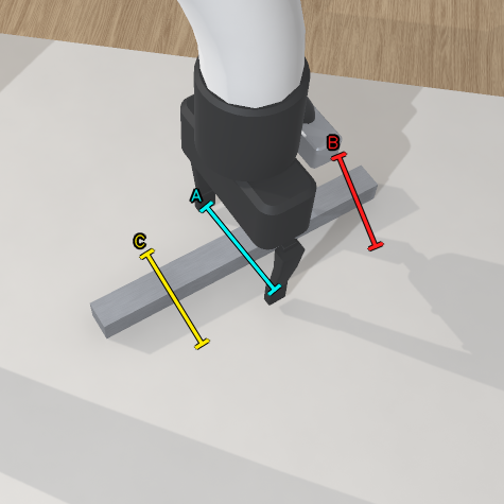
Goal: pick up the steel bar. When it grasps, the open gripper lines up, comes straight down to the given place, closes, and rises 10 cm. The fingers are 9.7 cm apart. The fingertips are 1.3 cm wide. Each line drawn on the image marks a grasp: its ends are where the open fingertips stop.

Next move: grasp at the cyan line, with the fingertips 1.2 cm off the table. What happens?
It's held firmly, and lifts cleanly.
